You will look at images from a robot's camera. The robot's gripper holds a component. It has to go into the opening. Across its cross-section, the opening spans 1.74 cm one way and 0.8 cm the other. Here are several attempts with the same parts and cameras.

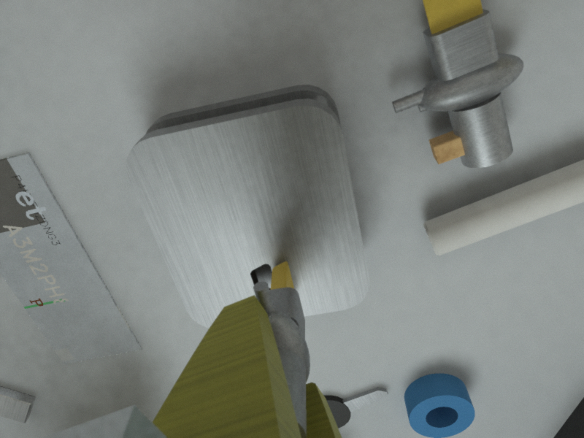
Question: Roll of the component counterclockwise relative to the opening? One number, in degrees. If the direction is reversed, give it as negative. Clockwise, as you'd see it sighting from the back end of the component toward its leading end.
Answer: -2

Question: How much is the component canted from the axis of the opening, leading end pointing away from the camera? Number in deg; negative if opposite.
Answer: 0

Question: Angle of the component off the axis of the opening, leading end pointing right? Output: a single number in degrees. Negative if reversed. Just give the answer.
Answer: 0
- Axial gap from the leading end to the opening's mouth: 0.6 mm

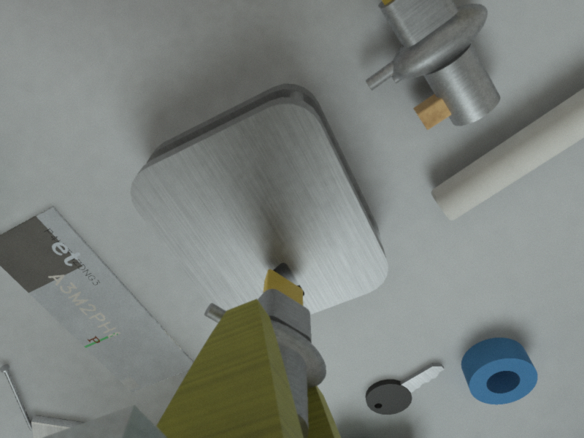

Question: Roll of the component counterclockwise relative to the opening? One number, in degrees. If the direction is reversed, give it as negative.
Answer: 26

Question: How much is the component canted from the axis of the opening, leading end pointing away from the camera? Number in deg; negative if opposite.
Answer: 4

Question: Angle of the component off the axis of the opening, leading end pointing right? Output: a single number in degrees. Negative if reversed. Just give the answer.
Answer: -1
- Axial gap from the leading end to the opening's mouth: 5.1 mm

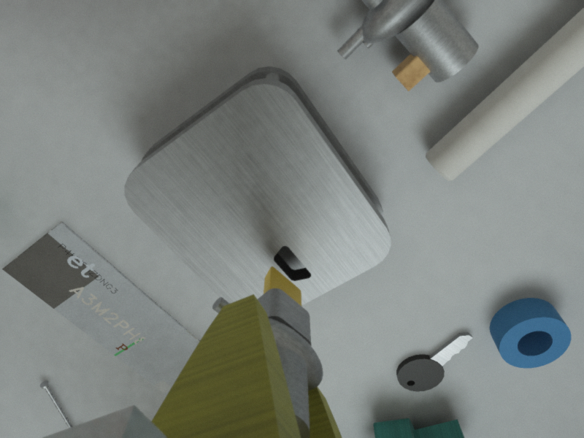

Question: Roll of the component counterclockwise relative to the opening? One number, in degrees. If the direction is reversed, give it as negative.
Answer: 9

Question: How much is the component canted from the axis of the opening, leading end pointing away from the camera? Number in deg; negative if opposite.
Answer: 3

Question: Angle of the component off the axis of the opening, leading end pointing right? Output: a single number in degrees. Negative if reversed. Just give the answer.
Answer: -1
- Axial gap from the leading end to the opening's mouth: 8.1 mm

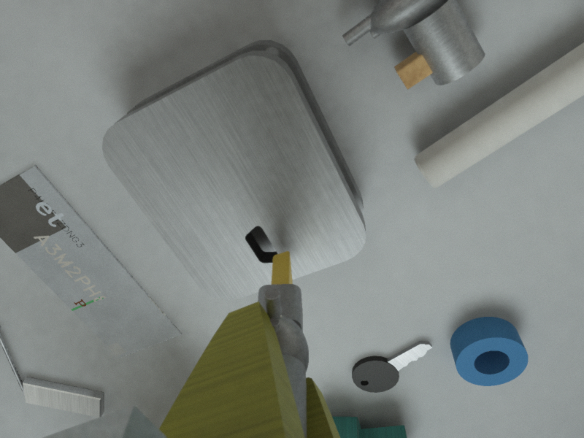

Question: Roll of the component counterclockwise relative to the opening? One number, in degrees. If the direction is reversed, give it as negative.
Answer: -24

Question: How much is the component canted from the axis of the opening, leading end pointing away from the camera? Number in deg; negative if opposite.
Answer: -7

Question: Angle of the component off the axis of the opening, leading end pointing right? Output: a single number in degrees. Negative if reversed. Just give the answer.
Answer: -5
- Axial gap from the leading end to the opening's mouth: 8.6 mm

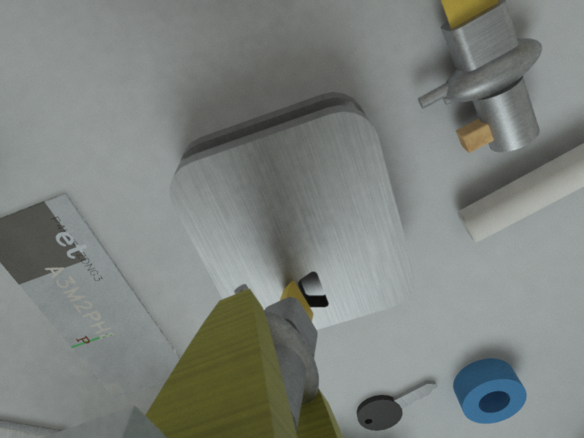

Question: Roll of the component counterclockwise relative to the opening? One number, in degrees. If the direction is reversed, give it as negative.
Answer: 11

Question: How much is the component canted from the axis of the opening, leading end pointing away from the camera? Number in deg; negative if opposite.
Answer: 12

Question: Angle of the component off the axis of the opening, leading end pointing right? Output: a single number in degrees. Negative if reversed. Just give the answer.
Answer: 9
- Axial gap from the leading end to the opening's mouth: 1.8 mm

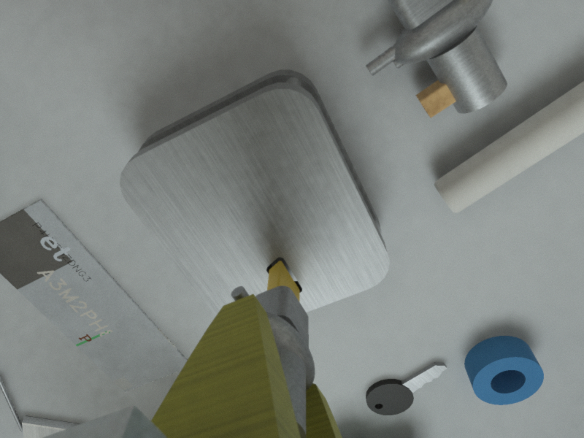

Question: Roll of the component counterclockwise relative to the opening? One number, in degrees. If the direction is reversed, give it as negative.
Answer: 0

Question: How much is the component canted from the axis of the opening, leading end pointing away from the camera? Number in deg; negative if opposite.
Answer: 0

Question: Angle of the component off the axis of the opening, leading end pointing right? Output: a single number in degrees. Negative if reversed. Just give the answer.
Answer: 0
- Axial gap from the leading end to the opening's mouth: 0.1 mm

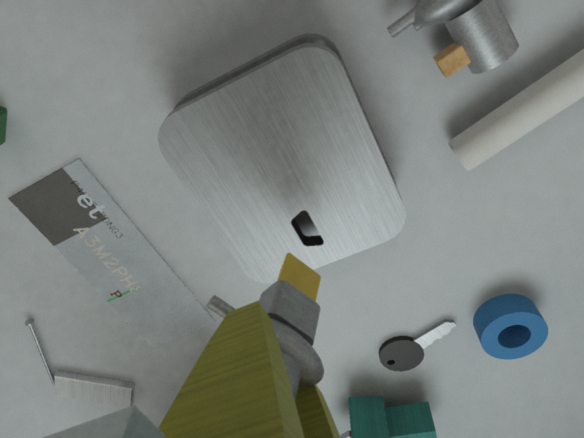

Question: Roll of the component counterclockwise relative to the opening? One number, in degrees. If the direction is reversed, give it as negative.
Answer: 24

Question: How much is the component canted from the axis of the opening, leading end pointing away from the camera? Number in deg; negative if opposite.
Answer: -5

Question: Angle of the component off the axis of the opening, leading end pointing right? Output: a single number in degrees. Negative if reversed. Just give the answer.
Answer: 10
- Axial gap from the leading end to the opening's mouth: 20.3 mm

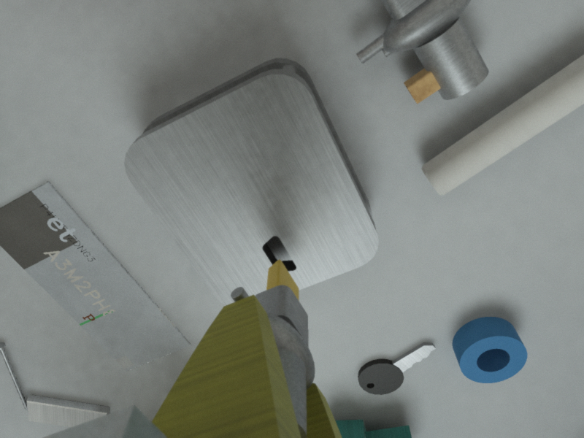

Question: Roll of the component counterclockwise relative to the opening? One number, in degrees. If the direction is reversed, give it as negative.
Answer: 0

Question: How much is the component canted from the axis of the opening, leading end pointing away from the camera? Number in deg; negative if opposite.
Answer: -1

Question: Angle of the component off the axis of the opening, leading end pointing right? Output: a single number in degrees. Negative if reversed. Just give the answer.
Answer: 0
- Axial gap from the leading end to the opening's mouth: 12.0 mm
